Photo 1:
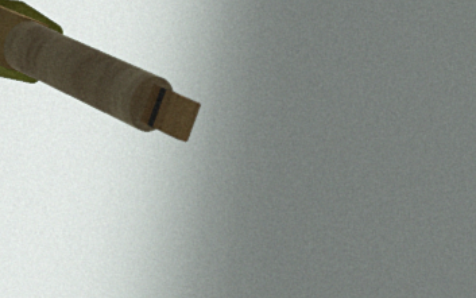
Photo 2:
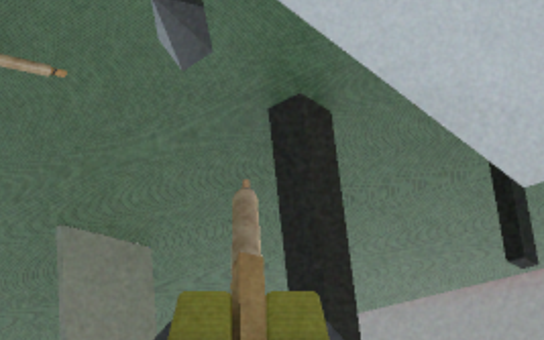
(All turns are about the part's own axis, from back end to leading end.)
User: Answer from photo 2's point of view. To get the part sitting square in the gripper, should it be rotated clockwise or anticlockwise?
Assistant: Anticlockwise
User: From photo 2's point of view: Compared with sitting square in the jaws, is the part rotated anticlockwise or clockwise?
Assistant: Clockwise
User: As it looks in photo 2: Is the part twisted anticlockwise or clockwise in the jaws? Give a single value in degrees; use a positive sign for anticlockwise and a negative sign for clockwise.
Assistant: -13.1
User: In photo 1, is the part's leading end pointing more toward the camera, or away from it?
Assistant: Toward
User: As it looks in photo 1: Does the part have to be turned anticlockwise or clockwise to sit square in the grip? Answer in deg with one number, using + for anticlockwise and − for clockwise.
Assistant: -13.1
